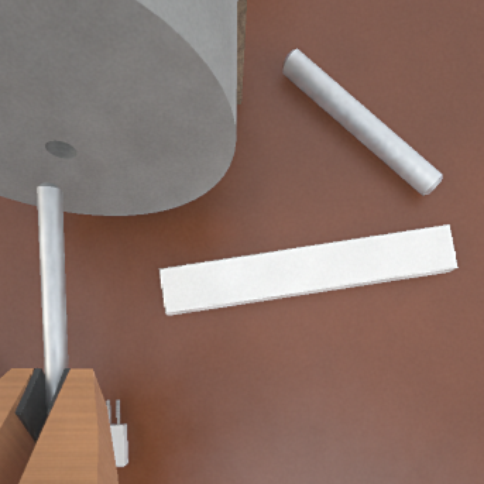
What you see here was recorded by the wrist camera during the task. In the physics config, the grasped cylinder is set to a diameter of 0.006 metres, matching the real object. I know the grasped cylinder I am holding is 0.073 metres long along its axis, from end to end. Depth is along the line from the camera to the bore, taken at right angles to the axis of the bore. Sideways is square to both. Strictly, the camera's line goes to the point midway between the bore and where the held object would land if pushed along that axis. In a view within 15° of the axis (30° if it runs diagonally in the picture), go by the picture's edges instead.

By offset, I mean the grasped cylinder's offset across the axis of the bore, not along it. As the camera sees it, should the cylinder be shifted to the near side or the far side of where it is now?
the near side
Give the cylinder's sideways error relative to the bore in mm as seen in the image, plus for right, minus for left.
-3 mm
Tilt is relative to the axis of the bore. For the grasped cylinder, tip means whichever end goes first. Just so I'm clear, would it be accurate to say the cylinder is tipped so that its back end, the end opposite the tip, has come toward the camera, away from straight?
No
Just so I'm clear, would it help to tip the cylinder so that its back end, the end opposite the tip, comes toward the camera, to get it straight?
Yes
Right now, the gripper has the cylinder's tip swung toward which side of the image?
Left
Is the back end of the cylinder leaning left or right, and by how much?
Right, 4°
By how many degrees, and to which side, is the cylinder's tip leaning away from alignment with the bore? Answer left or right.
4 degrees, left
